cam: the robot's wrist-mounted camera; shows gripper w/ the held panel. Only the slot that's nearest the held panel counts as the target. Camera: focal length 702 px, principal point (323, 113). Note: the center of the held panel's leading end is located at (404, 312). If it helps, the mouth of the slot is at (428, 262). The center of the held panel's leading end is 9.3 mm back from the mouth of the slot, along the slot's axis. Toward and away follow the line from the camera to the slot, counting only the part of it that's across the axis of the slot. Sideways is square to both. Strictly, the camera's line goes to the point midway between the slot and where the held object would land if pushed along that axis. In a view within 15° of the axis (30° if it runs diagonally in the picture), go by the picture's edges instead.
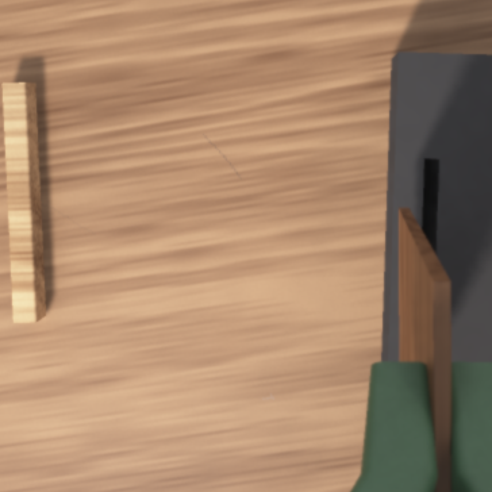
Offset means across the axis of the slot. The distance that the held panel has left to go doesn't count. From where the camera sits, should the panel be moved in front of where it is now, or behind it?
in front
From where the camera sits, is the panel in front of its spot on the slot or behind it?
behind
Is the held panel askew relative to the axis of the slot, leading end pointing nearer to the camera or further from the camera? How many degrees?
0°
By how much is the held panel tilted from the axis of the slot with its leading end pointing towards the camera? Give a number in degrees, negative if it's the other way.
0
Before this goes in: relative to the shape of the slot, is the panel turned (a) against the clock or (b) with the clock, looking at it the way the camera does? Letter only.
a
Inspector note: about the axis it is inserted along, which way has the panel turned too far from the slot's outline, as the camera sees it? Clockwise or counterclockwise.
counterclockwise
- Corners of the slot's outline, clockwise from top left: (424, 159), (439, 159), (432, 365), (417, 364)
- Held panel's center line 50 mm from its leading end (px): (426, 396)
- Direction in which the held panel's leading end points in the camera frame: [0.04, -0.02, 1.00]
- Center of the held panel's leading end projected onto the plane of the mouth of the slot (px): (401, 302)
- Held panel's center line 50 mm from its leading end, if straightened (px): (426, 396)
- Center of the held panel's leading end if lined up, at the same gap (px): (432, 270)
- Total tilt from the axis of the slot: 0°
